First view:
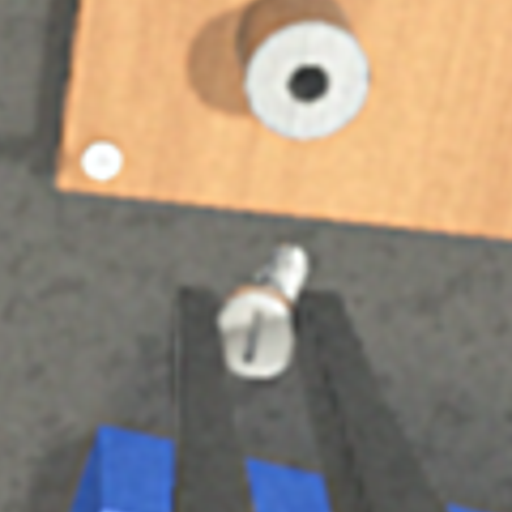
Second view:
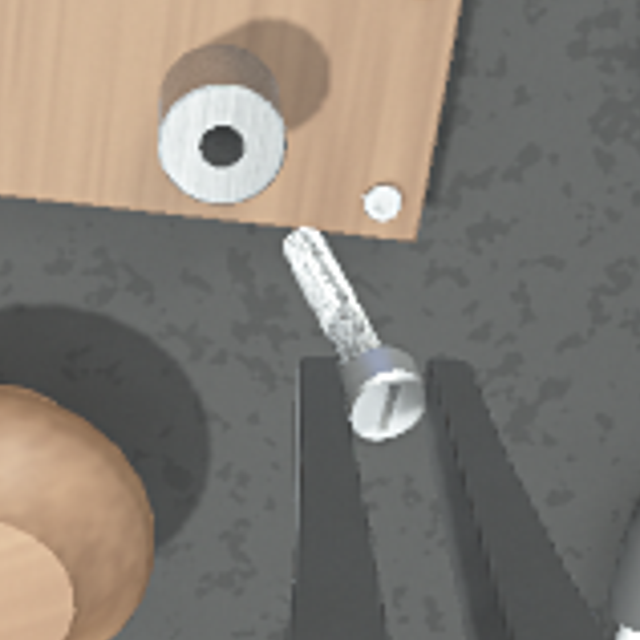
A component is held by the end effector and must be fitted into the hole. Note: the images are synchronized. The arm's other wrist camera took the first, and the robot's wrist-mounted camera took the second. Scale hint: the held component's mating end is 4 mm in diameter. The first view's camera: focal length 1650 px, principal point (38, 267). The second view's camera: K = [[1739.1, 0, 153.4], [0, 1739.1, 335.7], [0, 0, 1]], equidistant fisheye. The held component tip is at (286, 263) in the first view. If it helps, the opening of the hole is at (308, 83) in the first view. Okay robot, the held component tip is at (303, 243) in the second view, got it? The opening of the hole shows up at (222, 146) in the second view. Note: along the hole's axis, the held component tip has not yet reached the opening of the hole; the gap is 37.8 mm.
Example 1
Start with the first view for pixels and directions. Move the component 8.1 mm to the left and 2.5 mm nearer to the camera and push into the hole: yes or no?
No. That move goes the wrong way. Tilt the component's rear end 9.8° to the right and 15.6° further from the camera, pivoting on its tip. Move the component 8.1 mm to the right and 2.5 mm nearer to the camera. Then push it straight in.
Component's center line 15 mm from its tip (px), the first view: (267, 306)
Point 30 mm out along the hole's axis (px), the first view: (345, 188)
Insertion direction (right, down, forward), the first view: [0.01, -0.47, 0.88]
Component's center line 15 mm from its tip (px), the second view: (353, 340)
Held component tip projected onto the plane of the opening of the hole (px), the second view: (281, 106)
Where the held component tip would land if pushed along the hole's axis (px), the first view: (250, 121)
